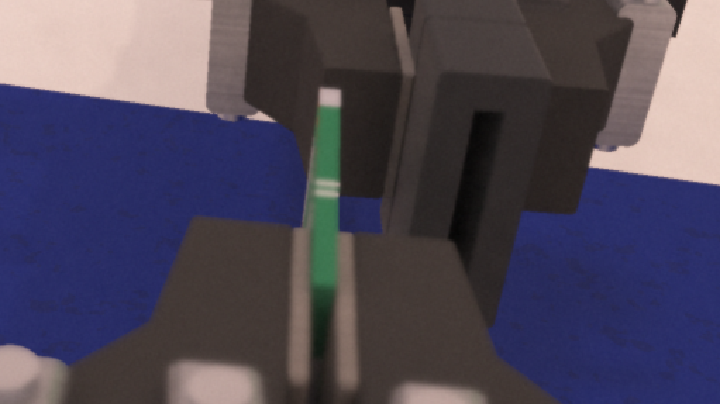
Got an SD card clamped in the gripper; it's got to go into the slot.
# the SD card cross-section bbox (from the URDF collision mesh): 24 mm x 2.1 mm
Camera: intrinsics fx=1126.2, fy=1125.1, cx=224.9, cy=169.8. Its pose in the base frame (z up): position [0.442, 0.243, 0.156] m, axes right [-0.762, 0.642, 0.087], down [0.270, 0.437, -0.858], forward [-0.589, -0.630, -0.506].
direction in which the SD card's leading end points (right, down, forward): [0.09, -0.57, 0.82]
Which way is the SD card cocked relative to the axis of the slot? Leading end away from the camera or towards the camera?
towards
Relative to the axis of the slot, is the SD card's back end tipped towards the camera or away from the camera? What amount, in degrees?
away, 3°
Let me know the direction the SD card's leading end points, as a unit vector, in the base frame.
[-0.70, -0.70, 0.08]
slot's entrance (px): (468, 208)
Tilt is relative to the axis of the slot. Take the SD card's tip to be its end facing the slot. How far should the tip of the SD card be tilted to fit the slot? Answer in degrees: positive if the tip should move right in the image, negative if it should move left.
-3°
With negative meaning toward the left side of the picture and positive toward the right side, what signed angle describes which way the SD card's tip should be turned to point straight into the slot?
-3°
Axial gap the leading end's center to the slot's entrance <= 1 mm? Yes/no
yes
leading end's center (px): (317, 179)
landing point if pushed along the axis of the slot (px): (317, 175)
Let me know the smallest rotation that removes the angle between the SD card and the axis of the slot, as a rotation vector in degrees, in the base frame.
[3, -2, 2]
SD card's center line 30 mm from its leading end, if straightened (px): (326, 356)
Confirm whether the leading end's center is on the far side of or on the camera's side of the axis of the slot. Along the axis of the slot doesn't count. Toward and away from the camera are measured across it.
camera's side
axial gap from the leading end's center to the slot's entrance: 0.9 mm
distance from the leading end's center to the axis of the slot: 17.8 mm
